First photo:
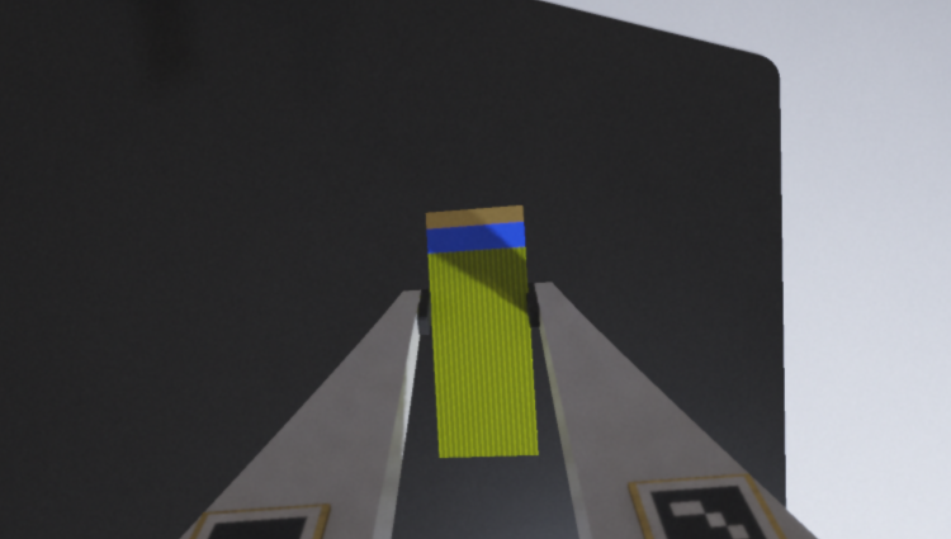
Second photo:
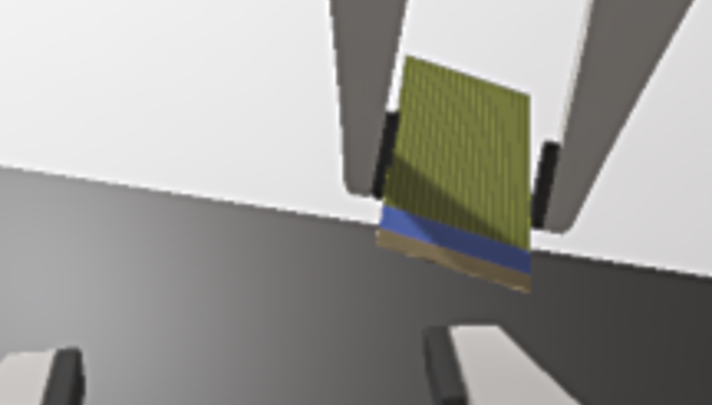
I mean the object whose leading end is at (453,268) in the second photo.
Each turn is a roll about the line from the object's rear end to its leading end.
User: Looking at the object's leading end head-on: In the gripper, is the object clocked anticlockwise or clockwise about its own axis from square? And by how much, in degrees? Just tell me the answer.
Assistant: 8° clockwise

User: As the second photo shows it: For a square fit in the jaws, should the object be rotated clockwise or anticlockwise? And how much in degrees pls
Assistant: 8° anticlockwise
